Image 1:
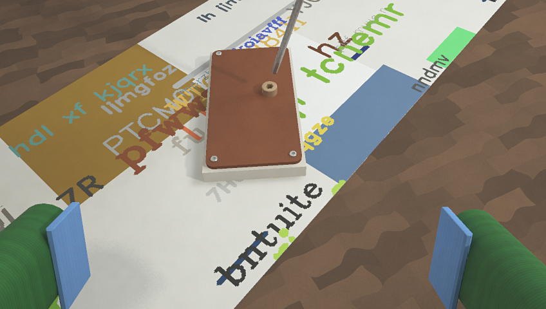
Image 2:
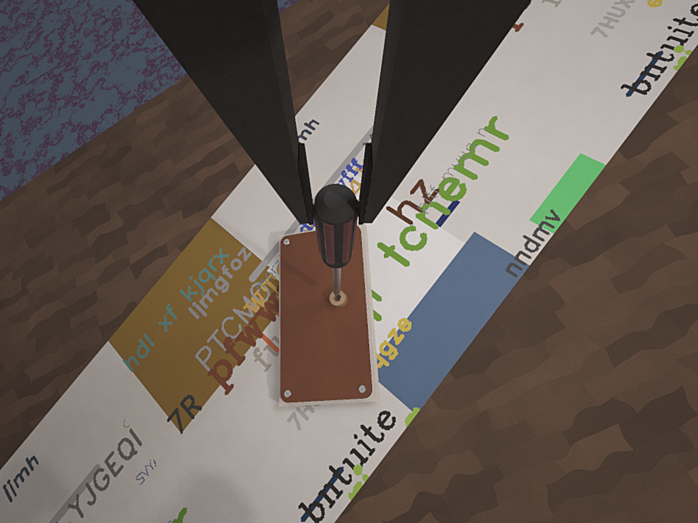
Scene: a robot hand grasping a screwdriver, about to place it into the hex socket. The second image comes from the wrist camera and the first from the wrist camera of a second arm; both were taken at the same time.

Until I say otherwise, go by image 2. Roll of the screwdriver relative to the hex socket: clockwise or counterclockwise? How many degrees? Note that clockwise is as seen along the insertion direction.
Hard to tell from this view: somewhere between 19° clockwise and 18° counterclockwise. I'd look again from closer, or from another side.
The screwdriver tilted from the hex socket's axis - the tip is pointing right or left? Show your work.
Tip at [336, 292]
50 mm back along its center line: [336, 272]
If it were straight, that would be at [307, 271]
The difference has a component of 27.9 px right
At about 1.89 px/mm, that's 27.9 / 1.89 = 14.8 mm
Its rear end leans asin(14.8 / 50) = 17° that way, so its tip points left
So: Left
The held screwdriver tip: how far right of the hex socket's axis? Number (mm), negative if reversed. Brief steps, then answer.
Tip at [336, 292], hex socket at [336, 297]
Gap along the axis ≈ 11.8 mm
Pushed straight in, it lands at [342, 296]
Its miss has a component of 5.2 px right
Scale that way ≈ 1.47 px/mm
Offset = 5.2 / 1.47 = 3.5 mm
So: 3.5
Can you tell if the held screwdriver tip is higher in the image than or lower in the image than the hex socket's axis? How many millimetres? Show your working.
Tip at [336, 292], hex socket at [336, 297]
Gap along the axis ≈ 11.8 mm
Pushed straight in, it lands at [342, 296]
Its miss has a component of 0.5 px up in the image
Scale that way ≈ 1.51 px/mm
Offset = 0.5 / 1.51 = 0.3 mm
So: Higher, 0.3 mm
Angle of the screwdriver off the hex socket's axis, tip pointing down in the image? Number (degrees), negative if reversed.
-1
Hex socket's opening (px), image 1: [269, 85]
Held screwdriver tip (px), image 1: [273, 72]
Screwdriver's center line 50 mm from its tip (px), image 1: [296, 9]
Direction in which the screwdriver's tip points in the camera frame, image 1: [-0.26, 0.58, 0.77]
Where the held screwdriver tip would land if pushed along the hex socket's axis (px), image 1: [274, 85]
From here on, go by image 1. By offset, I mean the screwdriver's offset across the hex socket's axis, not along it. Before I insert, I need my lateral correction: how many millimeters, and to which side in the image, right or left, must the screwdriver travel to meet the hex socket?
3.6 mm, left
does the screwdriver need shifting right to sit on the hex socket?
no
